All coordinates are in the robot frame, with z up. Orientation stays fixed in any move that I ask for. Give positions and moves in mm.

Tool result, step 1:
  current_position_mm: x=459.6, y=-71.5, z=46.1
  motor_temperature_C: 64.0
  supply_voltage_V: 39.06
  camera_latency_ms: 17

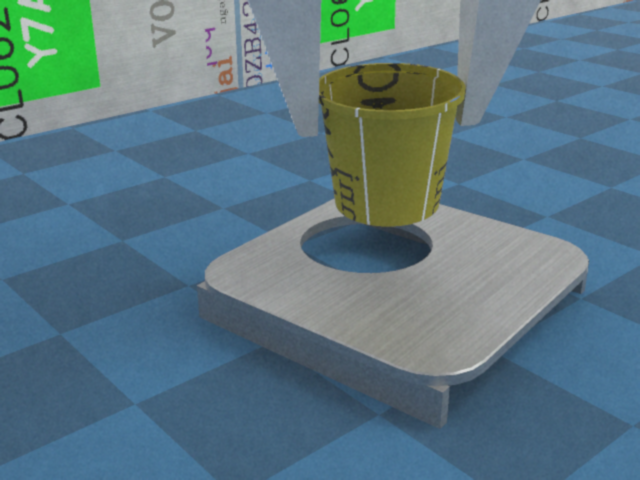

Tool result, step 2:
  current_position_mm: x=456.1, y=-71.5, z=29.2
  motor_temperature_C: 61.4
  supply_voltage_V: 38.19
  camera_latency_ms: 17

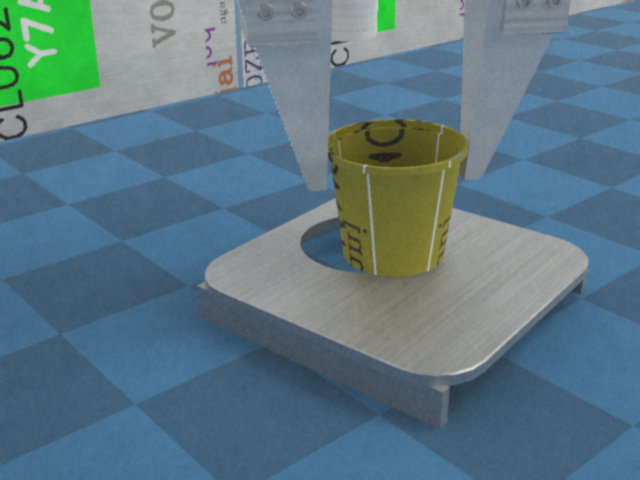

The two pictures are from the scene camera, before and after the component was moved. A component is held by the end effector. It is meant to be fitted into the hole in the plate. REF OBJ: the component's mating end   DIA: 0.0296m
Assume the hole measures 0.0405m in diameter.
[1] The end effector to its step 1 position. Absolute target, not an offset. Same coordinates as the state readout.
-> x=459.6, y=-71.5, z=46.1
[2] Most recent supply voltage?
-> 38.19 V
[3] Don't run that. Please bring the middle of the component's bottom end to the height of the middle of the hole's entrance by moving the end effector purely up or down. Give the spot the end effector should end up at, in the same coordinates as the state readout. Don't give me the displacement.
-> x=456.1, y=-71.5, z=28.7
